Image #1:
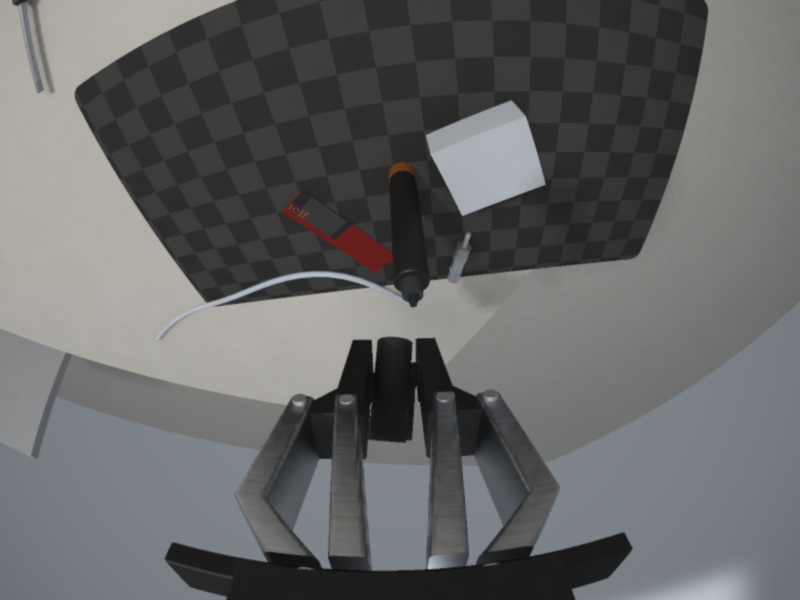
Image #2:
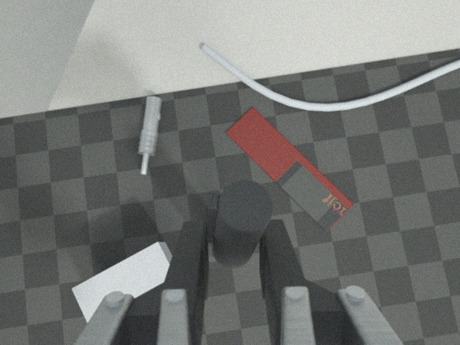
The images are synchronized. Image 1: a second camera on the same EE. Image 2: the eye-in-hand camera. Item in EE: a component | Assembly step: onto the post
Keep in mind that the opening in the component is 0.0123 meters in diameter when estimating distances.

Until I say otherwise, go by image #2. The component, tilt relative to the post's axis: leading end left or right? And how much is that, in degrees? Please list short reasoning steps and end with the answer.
Leading end at (232, 248)
30 mm back along its center line: (240, 221)
If it were straight, that would be at (231, 249)
The difference has a component of 9.6 px right
At about 3.15 px/mm, that's 9.6 / 3.15 = 3.0 mm
Its tail end leans asin(3.0 / 30) = 6° that way, so its leading end points left
So: left, 6°
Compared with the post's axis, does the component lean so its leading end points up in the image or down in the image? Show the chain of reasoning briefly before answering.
Leading end at (232, 248)
30 mm back along its center line: (240, 221)
If it were straight, that would be at (231, 249)
The difference has a component of 27.4 px up in the image
At about 3.18 px/mm, that's 27.4 / 3.18 = 8.6 mm
Its tail end leans asin(8.6 / 30) = 17° that way, so its leading end points down in the image
So: down
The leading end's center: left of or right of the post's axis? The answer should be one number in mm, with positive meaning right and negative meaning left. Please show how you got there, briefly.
Leading end at (232, 248), post at (210, 250)
Gap along the axis ≈ 19.6 mm
Pushed straight on, it lands at (232, 247)
Its miss has a component of 22.0 px right
Scale that way ≈ 2.33 px/mm
Offset = 22.0 / 2.33 = 9.4 mm
So: +9.4
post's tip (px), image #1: (413, 305)
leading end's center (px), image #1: (395, 341)
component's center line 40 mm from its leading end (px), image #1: (387, 431)
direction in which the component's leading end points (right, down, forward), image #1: [0.08, -0.92, 0.38]
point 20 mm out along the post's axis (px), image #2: (207, 251)
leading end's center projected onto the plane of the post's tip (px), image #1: (393, 307)
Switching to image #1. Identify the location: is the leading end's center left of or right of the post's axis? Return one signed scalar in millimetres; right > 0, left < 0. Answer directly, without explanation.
-9.5
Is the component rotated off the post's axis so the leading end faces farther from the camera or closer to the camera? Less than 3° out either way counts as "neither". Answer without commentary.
closer
